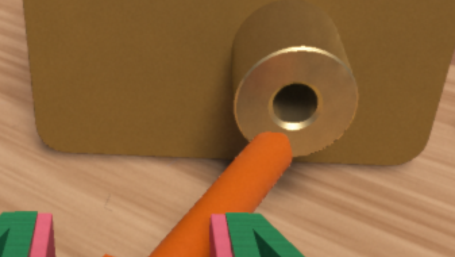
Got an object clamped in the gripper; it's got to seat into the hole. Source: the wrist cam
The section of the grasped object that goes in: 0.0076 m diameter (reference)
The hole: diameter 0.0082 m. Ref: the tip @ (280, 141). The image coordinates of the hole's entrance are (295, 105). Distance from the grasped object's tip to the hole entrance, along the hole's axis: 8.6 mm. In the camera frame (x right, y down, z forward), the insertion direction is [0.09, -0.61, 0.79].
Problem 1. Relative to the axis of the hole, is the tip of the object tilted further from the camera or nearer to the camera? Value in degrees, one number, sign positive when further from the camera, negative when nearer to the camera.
9
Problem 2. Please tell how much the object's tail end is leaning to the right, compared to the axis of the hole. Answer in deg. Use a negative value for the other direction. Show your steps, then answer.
Tip at (280, 141)
30 mm back along its center line: (207, 229)
If it were straight, that would be at (296, 249)
The difference has a component of 84.0 px to the left
At about 7.09 px/mm, that's 84.0 / 7.09 = 11.8 mm
Its tail end leans asin(11.8 / 30) = 23° that way, so its tip points to the right
Answer: -23
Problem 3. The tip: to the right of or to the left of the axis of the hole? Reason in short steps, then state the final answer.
Tip at (280, 141), hole at (295, 105)
Gap along the axis ≈ 8.6 mm
Pushed straight in, it lands at (276, 117)
Its miss has a component of 20.8 px to the left
Scale that way ≈ 5.65 px/mm
Offset = 20.8 / 5.65 = 3.7 mm
Answer: Left
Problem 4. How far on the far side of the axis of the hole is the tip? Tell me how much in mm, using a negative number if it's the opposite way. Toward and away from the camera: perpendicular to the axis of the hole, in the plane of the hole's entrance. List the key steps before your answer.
Tip at (280, 141), hole at (295, 105)
Gap along the axis ≈ 8.6 mm
Pushed straight in, it lands at (276, 117)
Its miss has a component of 7.8 px further from the camera
Scale that way ≈ 4.86 px/mm
Offset = 7.8 / 4.86 = 1.6 mm
Answer: 1.6
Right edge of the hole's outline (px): (318, 101)
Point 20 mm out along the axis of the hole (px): (307, 164)
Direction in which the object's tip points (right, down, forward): [0.50, -0.51, 0.70]
